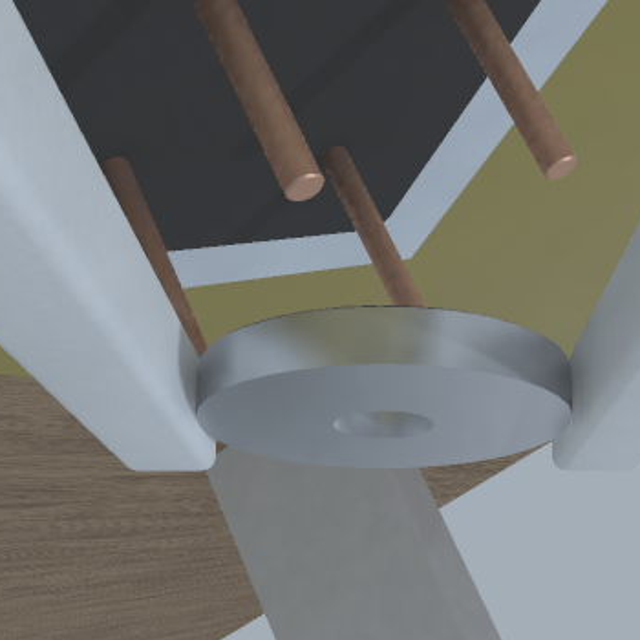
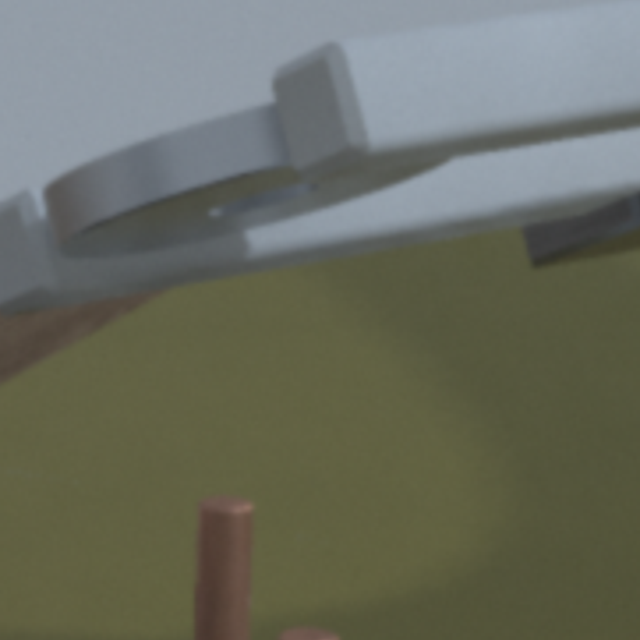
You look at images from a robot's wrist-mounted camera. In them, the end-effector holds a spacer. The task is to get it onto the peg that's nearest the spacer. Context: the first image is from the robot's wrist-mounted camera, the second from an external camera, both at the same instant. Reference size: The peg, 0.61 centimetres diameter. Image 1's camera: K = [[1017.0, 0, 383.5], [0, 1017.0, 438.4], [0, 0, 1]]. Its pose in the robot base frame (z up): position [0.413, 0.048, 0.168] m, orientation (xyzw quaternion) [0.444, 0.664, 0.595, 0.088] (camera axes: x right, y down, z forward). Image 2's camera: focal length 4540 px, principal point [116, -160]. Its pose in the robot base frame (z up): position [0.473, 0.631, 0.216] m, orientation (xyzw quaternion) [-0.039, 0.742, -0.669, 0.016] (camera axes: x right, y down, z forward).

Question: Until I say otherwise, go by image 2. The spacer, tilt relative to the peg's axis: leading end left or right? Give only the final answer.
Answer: Right
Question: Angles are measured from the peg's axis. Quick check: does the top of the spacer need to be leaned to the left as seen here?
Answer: No.
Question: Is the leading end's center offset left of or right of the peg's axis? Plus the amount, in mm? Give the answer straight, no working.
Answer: 3.1 mm right
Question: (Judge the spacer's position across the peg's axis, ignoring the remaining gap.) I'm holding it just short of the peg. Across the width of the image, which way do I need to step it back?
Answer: To the left.
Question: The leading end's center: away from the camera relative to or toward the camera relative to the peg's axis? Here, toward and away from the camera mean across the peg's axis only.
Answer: Away
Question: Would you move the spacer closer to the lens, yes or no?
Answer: Yes
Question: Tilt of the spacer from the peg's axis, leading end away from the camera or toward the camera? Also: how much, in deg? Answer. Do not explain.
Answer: 18° toward
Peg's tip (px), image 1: [305, 189]
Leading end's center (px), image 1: [384, 374]
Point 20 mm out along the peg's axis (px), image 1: [362, 306]
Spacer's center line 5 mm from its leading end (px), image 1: [384, 412]
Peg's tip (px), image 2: [225, 501]
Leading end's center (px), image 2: [264, 199]
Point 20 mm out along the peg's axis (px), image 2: [231, 321]
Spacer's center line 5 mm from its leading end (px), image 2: [252, 156]
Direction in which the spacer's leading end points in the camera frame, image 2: [0.25, 0.95, -0.21]
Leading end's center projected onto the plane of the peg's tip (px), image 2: [254, 490]
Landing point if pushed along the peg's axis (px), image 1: [286, 172]
